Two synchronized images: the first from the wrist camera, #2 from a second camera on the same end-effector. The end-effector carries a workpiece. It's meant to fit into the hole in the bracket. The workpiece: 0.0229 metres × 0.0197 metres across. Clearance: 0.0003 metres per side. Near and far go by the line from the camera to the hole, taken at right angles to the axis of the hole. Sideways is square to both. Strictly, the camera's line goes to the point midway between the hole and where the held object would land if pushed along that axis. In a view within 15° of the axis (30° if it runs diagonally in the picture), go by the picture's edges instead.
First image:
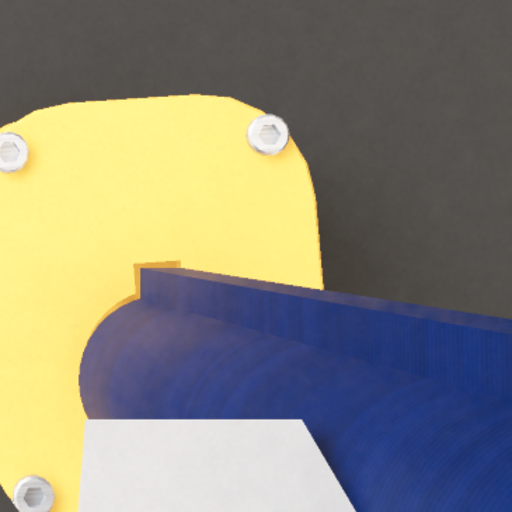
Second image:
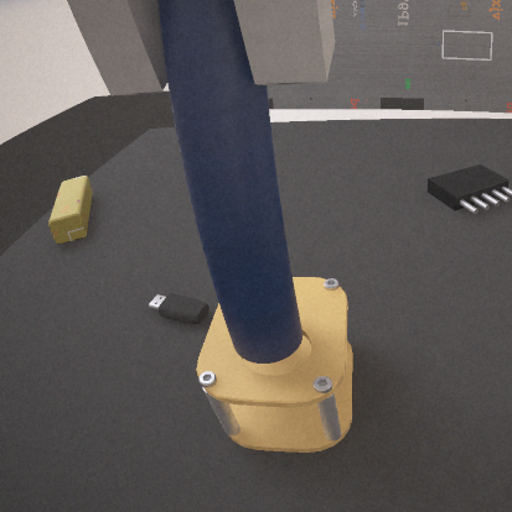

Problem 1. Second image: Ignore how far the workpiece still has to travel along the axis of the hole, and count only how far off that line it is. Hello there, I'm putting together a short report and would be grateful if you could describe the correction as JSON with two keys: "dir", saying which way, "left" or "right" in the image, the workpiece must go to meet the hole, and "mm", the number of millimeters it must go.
{"dir": "right", "mm": 1}

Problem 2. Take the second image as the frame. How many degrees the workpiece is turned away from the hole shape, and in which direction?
3.9° clockwise

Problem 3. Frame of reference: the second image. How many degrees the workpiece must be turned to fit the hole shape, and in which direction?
3.9° counterclockwise
